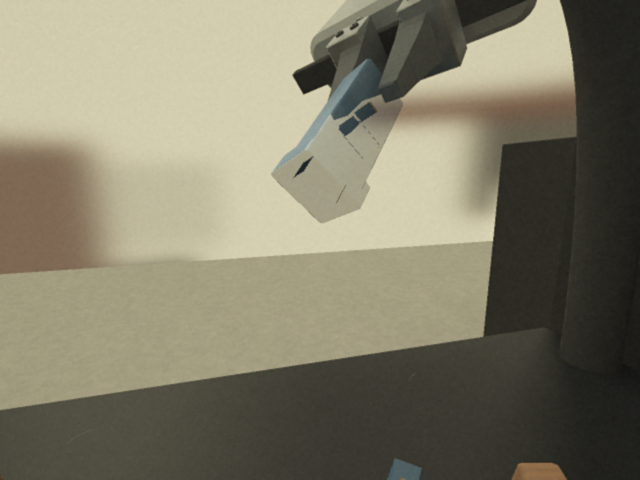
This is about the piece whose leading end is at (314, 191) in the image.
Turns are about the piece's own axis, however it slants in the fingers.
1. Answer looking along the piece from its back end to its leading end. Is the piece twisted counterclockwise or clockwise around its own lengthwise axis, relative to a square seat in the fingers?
Clockwise
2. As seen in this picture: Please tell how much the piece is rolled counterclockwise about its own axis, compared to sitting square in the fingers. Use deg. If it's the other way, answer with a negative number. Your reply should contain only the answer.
+14.5
